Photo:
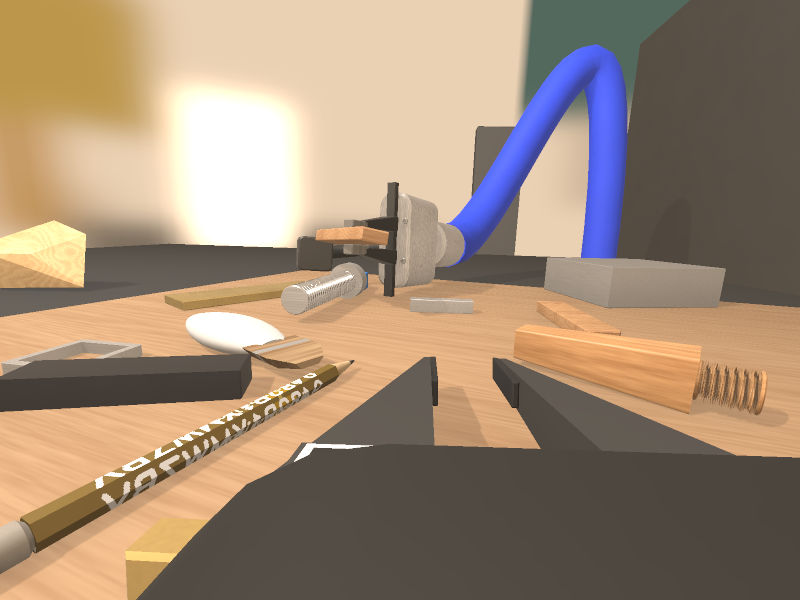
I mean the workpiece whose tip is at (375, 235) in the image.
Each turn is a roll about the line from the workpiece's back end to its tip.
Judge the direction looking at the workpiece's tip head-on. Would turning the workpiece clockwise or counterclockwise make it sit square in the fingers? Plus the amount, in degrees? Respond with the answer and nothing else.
7° counterclockwise

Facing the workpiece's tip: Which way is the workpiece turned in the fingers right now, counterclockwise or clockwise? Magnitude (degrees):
7° clockwise

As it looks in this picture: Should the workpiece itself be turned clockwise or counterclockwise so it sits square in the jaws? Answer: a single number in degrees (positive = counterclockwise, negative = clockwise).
7

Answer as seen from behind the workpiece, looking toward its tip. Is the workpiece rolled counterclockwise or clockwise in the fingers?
Counterclockwise
